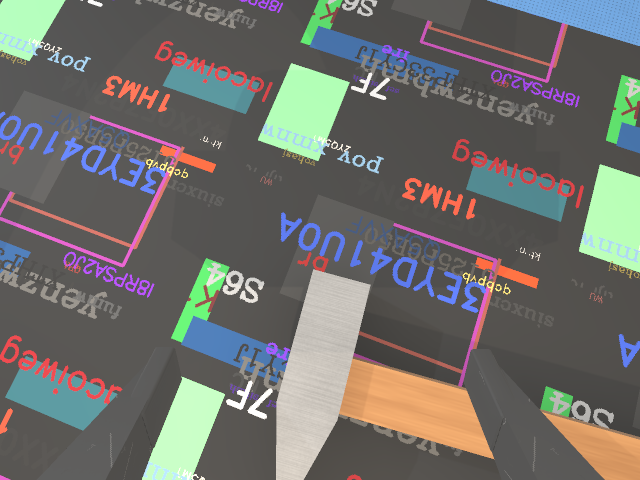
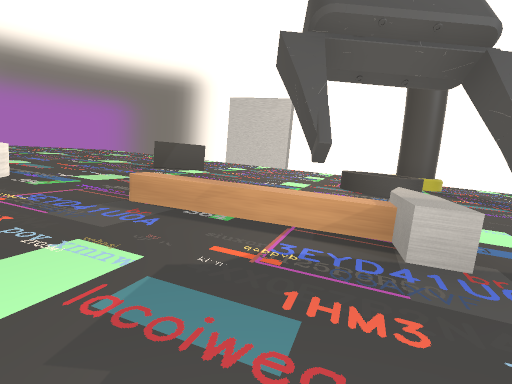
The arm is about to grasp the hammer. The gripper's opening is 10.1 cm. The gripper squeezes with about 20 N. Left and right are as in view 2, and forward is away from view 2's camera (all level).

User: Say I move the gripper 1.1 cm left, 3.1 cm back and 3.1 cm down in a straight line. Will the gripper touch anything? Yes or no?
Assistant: No
